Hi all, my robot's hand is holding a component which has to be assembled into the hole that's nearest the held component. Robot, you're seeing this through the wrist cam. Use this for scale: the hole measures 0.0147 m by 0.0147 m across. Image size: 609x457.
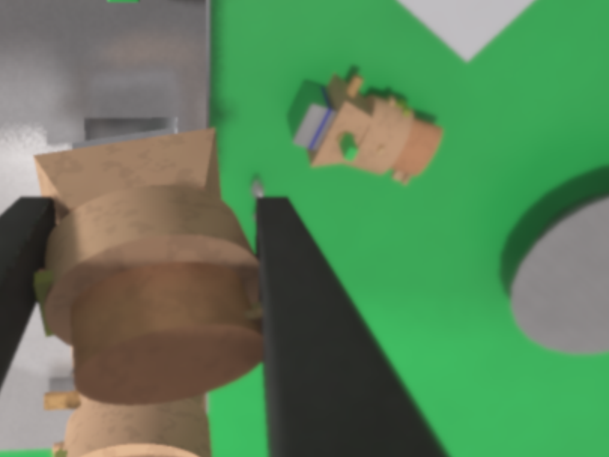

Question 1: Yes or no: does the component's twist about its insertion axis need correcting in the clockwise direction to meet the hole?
Yes
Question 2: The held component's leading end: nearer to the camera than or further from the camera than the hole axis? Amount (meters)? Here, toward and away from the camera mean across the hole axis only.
Nearer, 0.0021 m
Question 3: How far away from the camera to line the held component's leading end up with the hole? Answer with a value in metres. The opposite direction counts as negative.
+0.0021
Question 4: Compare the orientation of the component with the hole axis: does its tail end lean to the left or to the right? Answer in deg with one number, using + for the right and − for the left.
+7
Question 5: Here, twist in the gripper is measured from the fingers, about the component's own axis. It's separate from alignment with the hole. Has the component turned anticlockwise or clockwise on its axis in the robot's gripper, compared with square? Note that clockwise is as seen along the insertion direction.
Anticlockwise
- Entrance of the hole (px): (132, 160)
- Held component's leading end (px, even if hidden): (129, 179)
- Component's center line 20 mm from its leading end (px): (144, 242)
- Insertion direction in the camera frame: [-0.08, -0.40, 0.91]
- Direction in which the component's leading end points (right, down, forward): [-0.21, -0.41, 0.89]
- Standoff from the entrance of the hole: 0.0128 m
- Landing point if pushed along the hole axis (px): (132, 148)
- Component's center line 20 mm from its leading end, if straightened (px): (123, 240)
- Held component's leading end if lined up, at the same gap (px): (129, 192)
